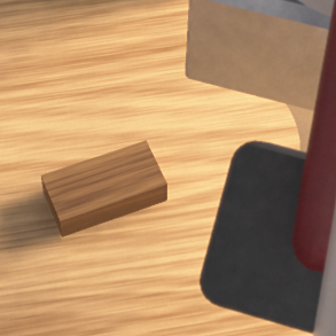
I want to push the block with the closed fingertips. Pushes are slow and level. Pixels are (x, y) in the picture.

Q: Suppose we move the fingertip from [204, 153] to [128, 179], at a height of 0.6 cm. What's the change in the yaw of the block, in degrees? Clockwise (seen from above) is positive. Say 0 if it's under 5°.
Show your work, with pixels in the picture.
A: In the picture, it goes mostly left.
The center of mass is at [104, 188].
The push's line passes through the center of mass.
Pushing left, through the center of mass, slides it with almost no turn.
Answer: 0
